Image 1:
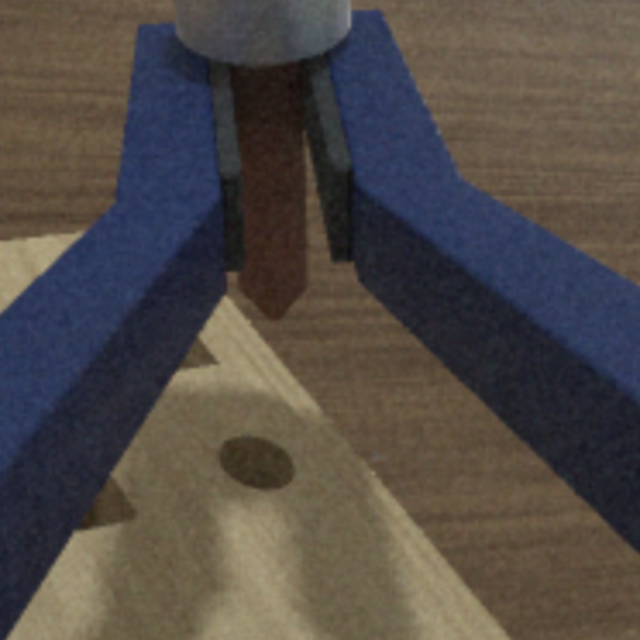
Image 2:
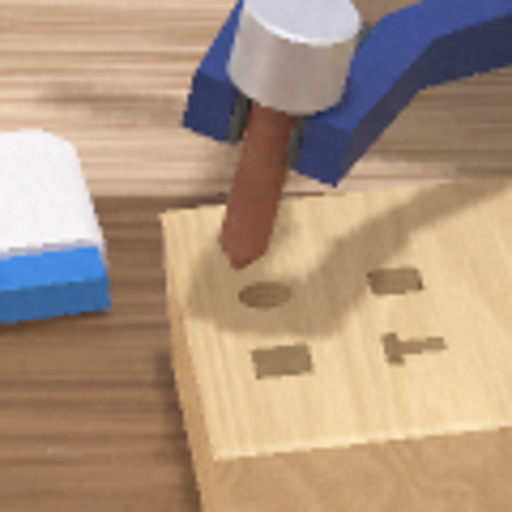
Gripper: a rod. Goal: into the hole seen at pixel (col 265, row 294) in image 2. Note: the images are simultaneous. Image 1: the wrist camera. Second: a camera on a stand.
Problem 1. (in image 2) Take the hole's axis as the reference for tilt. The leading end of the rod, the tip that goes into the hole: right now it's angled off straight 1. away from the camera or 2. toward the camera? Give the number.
1

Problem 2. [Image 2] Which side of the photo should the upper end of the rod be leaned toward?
The left.

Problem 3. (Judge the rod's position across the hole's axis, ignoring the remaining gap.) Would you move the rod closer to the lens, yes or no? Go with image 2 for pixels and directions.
No

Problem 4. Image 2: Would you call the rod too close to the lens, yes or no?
Yes

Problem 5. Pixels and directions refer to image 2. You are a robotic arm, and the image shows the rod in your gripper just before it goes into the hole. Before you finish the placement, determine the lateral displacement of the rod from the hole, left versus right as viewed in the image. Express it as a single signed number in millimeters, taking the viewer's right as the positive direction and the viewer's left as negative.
-3.6 mm

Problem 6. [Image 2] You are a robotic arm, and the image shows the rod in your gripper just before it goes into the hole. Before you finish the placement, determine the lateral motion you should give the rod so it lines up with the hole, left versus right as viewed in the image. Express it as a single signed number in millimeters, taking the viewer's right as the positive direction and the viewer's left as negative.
+3.6 mm

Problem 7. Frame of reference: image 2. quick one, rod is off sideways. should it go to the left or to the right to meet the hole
to the right
